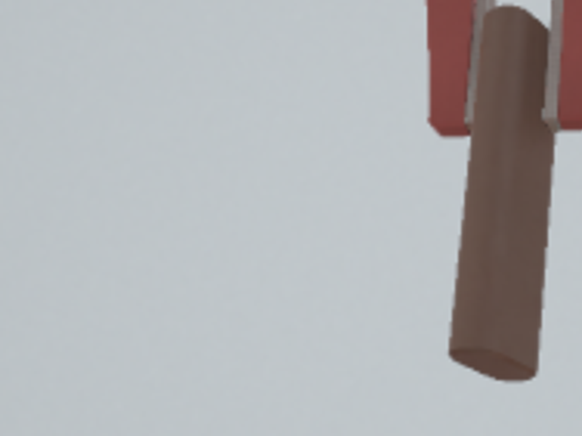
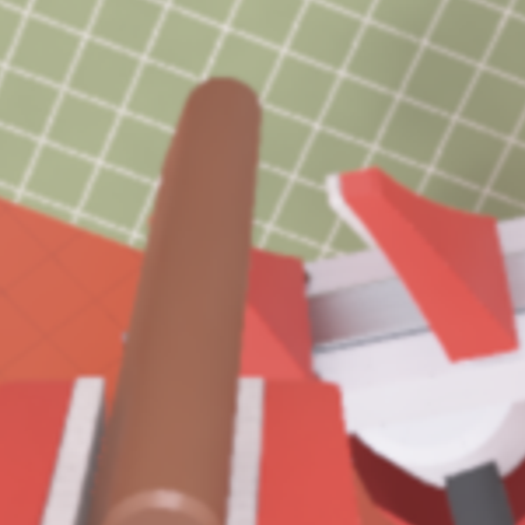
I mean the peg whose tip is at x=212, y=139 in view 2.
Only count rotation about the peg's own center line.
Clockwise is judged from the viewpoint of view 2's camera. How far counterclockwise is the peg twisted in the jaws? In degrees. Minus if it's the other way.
-20
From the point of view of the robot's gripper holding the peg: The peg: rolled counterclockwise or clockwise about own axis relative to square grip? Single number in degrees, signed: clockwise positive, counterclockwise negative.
+20
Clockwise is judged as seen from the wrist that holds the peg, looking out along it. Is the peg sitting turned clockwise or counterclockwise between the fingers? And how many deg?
20 degrees clockwise
